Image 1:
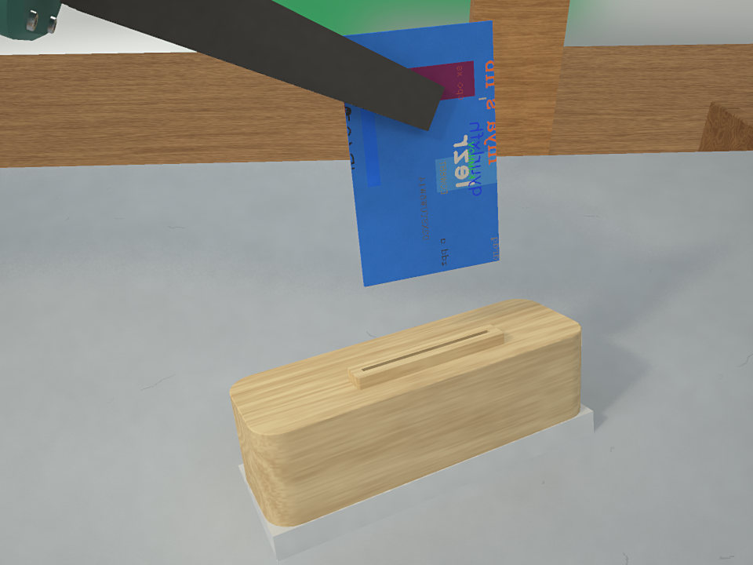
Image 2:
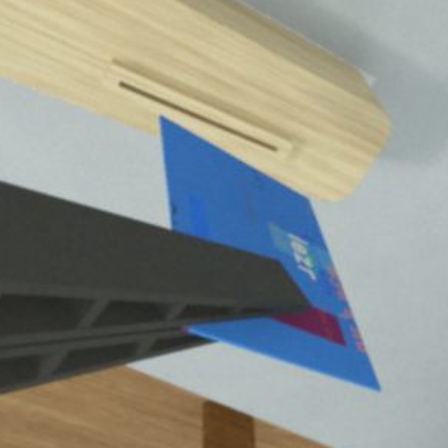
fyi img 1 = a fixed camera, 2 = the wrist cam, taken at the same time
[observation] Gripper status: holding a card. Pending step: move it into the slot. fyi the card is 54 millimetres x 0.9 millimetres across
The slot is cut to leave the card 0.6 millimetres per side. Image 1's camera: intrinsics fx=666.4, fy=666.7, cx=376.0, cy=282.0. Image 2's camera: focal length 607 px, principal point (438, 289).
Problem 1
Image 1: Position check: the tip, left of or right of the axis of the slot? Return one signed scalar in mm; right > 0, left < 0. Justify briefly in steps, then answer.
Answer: Tip at (433, 273), slot at (428, 349)
Gap along the axis ≈ 28.2 mm
Pushed straight in, it lands at (437, 341)
Its miss has a component of 10.3 px right
Scale that way ≈ 2.61 px/mm
Offset = 10.3 / 2.61 = 3.9 mm
Final answer: 3.9
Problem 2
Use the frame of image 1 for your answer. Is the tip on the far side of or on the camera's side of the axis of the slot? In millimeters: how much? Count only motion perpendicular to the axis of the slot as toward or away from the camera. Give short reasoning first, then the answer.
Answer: Image 1: tip at (433, 273), slot at (428, 349)
Image 2: tip at (241, 161), slot at (205, 119)
Let g be the gap along the axis, d the offset away from image 1's camera, and s the offset to the right in image 1
s ≈ 4.0 mm
In image 1 it looks 28.2 mm out along the axis: 0.89 g + 0.45 d = 28.2
In image 2 it looks 7.9 mm across the axis (right is positive): 0.89 d + 0.46 s = 7.9
Solving: g = 28.2 mm, d = 6.8 mm
Final answer: far side, 6.8 mm
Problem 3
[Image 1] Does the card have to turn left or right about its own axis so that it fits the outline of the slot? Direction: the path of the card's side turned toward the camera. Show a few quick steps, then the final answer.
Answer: Across its tip, its midline runs from (367, 286) to (495, 261)
Matched to the slot, that would run from (371, 289) to (490, 258)
So it's rolled about 9° left
Final answer: right
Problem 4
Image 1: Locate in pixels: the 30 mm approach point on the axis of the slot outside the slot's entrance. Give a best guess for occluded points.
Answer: (422, 275)
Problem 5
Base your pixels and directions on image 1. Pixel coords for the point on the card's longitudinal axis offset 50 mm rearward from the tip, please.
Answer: (424, 138)
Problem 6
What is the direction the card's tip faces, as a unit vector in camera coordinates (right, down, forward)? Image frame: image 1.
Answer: [0.09, 0.93, 0.36]
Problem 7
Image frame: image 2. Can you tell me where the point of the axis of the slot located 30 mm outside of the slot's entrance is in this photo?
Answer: (215, 166)
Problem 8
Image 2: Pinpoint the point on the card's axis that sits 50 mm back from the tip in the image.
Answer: (268, 261)
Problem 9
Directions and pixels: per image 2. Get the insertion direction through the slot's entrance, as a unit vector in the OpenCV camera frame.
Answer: [-0.35, -0.67, 0.65]
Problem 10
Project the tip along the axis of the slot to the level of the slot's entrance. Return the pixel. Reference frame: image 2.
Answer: (229, 118)
